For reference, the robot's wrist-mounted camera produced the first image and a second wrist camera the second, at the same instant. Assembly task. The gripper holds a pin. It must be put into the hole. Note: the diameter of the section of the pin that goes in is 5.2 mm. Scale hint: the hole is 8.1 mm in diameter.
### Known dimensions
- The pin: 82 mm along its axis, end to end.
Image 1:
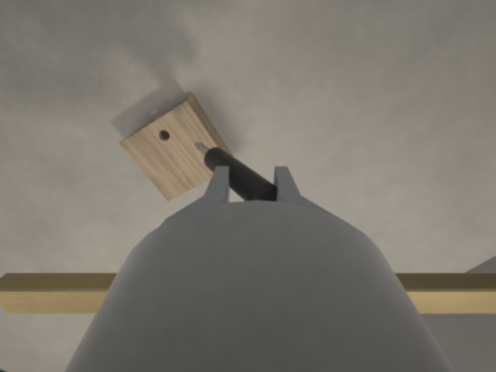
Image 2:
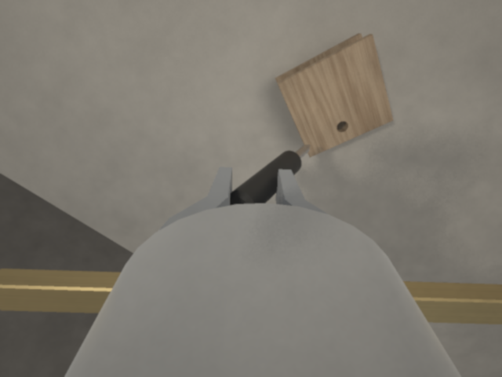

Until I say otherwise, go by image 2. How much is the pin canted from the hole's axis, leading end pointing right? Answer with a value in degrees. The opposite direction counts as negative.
31
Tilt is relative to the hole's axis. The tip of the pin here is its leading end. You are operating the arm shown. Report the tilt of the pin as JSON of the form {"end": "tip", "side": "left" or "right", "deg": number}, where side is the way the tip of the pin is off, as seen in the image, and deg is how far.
{"end": "tip", "side": "right", "deg": 31}
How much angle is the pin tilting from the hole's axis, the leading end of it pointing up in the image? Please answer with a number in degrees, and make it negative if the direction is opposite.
-1
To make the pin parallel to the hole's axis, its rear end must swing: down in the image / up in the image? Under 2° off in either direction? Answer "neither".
neither
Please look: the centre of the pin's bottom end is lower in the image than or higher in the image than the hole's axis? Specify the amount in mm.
lower, 2.9 mm
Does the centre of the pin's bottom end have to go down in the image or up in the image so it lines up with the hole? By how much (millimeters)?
up, 2.9 mm
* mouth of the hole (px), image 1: (164, 135)
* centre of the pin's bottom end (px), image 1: (194, 142)
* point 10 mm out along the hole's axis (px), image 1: (160, 140)
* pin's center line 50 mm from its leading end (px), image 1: (231, 171)
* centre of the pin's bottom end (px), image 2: (309, 144)
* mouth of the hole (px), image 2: (342, 126)
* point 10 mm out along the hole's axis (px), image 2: (346, 131)
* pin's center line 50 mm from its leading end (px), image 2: (274, 175)
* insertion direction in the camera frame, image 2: [0.00, -0.52, 0.86]
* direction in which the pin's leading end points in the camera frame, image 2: [0.52, -0.43, 0.74]
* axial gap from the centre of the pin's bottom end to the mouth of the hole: 27.1 mm
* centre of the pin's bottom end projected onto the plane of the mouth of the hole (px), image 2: (302, 130)
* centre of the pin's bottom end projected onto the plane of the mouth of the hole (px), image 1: (201, 130)
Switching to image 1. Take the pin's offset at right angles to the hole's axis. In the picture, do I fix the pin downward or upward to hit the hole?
Fix it downward in the picture.
